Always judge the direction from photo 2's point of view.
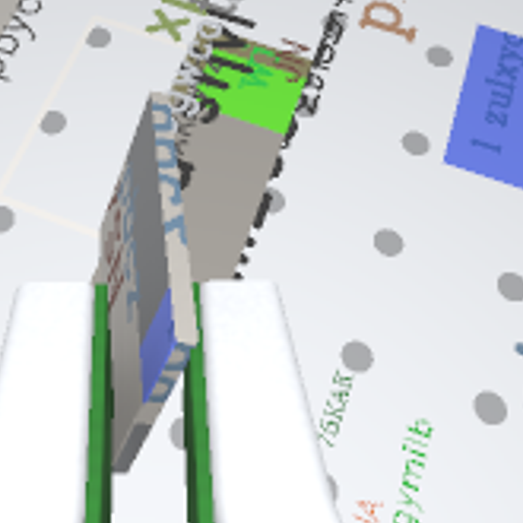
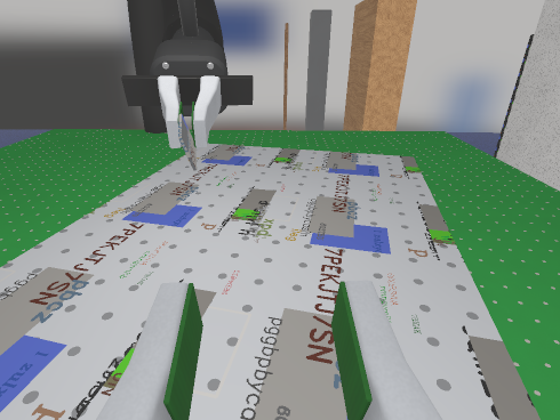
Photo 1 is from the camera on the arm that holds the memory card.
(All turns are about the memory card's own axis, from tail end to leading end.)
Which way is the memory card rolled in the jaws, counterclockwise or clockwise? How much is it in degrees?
Counterclockwise, 16°
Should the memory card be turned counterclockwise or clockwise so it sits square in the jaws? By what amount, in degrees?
Clockwise, 16°
